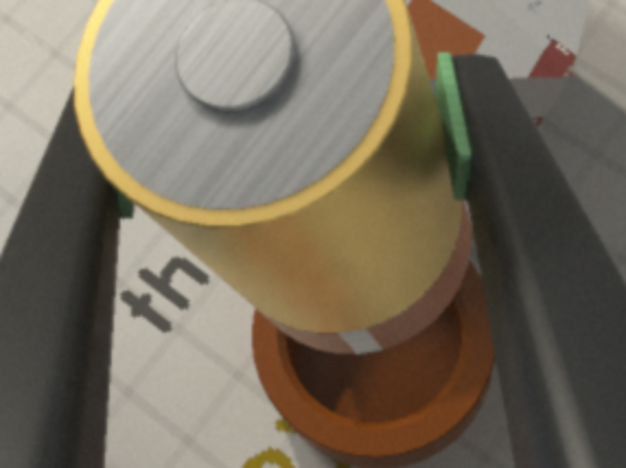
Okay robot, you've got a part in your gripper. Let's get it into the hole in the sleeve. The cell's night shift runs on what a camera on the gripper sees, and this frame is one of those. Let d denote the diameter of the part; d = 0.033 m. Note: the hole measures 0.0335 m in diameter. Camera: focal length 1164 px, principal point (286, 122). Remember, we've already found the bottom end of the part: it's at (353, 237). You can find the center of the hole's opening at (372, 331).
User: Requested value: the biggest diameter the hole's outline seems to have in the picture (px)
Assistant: 177 px

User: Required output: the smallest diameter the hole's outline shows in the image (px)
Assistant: 174 px

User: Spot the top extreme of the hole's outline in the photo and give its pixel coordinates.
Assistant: (370, 246)

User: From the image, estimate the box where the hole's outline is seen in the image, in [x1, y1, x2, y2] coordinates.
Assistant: [285, 246, 461, 421]

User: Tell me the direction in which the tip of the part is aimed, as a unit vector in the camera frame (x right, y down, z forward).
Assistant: [0.23, 0.36, 0.90]

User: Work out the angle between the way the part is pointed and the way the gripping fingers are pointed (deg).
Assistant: 68°

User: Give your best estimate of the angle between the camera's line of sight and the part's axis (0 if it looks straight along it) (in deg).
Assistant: 19°

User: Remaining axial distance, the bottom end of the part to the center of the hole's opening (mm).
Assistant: Can't tell exactly when looking along the axis: roughly 52 to 75 mm. A look from the side would settle it.

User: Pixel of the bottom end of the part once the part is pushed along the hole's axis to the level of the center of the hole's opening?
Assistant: (378, 332)

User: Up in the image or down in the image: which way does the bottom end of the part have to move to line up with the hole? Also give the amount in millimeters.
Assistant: Up, 0.2 mm

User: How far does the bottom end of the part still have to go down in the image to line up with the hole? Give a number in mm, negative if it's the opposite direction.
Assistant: -0.2

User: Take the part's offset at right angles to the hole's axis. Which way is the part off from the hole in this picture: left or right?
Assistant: right

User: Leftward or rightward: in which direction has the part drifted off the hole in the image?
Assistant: Rightward
